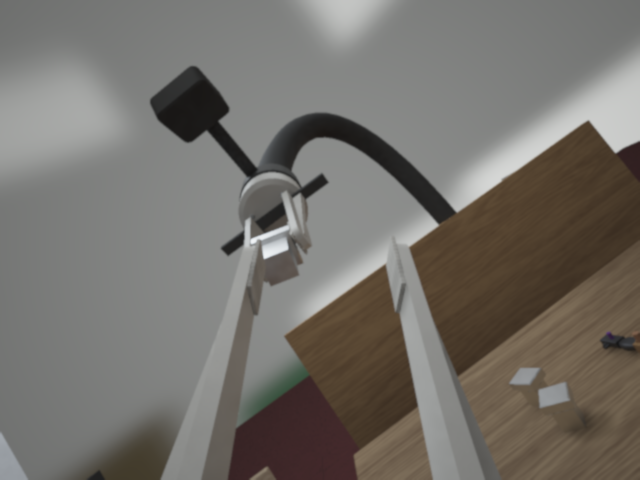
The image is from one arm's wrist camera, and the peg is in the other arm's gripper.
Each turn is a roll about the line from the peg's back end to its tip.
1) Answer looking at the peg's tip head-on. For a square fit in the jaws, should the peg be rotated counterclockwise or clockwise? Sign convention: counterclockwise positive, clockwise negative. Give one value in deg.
16
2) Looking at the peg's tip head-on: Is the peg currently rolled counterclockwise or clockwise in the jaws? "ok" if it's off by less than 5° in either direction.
Clockwise
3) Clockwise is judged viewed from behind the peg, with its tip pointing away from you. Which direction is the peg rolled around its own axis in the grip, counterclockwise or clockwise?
Counterclockwise
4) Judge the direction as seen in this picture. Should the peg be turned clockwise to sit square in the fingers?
No
